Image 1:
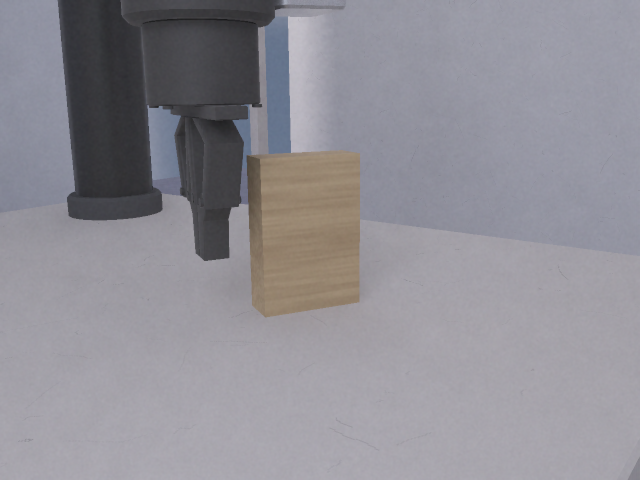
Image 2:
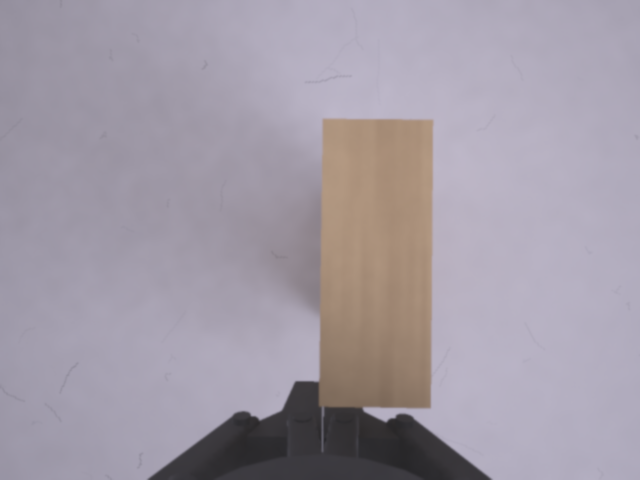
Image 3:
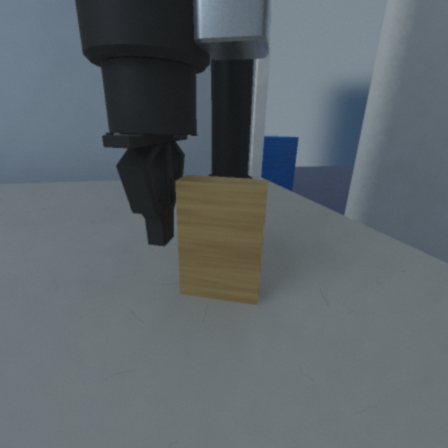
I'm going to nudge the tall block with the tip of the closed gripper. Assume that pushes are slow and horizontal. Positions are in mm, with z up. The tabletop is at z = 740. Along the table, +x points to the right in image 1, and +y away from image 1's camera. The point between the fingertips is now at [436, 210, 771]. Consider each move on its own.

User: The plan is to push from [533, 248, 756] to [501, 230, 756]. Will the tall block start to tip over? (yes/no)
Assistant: no

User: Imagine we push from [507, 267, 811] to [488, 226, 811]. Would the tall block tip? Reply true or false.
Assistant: true

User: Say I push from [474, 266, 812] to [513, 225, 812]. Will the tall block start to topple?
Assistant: Yes

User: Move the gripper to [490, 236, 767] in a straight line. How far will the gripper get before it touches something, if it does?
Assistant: About 12 mm

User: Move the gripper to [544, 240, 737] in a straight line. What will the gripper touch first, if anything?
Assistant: The tall block

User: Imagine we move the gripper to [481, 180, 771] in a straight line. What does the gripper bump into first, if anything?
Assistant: The tall block

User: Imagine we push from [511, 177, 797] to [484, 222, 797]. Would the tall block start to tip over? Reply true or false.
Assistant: true

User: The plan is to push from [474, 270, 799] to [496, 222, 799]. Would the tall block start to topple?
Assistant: Yes
